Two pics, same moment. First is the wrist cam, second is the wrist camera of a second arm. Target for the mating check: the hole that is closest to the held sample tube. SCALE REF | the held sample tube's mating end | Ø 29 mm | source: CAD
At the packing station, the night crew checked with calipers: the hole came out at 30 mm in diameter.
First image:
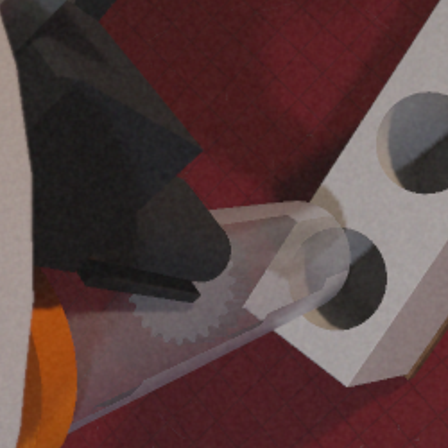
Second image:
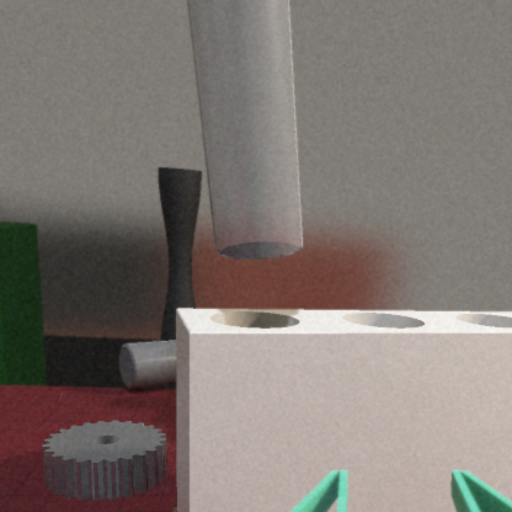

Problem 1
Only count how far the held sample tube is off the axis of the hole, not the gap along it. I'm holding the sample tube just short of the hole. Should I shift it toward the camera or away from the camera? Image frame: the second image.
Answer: I should shift it toward the camera.
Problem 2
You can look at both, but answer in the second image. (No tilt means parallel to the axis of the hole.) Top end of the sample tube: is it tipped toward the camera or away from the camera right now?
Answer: toward
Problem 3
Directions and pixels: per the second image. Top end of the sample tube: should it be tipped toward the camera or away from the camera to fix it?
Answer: away
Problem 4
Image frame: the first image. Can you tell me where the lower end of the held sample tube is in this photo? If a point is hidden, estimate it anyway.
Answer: [298, 255]
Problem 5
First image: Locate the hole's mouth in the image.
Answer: [336, 278]
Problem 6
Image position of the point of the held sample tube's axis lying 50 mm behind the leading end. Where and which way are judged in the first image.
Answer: [217, 279]
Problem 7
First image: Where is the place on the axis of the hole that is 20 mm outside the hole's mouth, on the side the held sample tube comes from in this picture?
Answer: [313, 274]
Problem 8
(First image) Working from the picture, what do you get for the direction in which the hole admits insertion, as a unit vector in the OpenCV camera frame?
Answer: [0.43, -0.01, 0.90]
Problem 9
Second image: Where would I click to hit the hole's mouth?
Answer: [255, 319]
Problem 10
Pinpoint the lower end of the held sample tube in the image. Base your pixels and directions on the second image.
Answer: [259, 250]
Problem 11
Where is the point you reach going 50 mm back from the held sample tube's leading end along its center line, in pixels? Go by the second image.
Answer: [245, 84]
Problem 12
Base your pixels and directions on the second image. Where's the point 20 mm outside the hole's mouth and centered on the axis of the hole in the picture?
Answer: [257, 258]
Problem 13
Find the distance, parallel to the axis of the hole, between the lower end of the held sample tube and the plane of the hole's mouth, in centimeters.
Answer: 2.25 cm
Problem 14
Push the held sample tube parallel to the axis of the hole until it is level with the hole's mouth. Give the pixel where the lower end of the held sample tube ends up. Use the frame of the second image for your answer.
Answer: [257, 316]
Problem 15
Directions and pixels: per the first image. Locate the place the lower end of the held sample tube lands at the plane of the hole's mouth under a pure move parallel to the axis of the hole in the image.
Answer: [326, 262]
